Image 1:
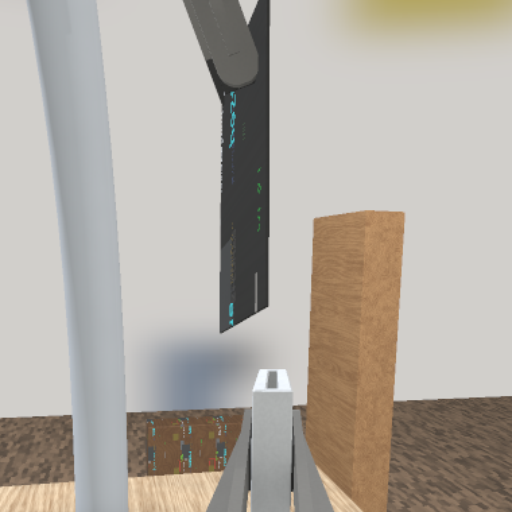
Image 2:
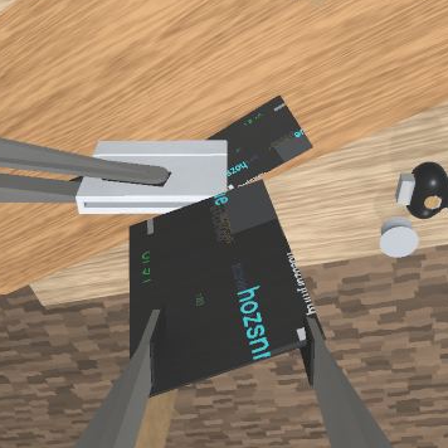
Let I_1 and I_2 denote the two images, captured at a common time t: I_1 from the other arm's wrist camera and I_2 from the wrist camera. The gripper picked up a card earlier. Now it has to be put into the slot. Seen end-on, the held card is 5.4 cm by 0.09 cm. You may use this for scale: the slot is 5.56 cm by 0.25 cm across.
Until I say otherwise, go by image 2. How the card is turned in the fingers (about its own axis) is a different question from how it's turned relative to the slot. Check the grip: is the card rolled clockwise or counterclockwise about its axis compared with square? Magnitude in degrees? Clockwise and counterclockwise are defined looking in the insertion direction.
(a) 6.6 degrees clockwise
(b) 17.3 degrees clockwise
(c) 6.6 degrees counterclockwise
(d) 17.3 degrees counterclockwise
d
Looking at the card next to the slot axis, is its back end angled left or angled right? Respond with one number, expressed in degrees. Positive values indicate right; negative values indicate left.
7.9
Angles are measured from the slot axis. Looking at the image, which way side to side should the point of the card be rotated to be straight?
Right
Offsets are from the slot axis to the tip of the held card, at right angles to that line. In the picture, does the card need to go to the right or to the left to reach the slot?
It needs to go to the left.
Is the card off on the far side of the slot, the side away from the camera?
No
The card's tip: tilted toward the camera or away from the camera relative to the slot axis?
away
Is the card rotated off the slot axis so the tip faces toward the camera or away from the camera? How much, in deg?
2.5 degrees away
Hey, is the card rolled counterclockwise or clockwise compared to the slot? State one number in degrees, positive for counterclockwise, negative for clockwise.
17.3
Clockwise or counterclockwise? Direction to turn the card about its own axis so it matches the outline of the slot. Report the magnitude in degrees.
17.3 degrees clockwise
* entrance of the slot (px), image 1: [272, 377]
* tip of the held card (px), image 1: [240, 322]
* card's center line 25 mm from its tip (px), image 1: [241, 238]
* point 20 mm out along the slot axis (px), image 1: [274, 300]
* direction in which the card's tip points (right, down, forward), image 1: [0.00, 1.00, -0.08]
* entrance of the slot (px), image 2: [151, 205]
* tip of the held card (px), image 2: [195, 203]
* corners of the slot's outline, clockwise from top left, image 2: [83, 203], [219, 202], [219, 207], [84, 208]
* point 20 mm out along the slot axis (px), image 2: [146, 233]
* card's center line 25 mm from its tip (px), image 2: [202, 240]
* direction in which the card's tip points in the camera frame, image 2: [-0.14, -0.60, 0.79]
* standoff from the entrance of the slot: 14.4 mm
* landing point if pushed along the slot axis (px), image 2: [197, 184]
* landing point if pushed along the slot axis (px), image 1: [239, 371]
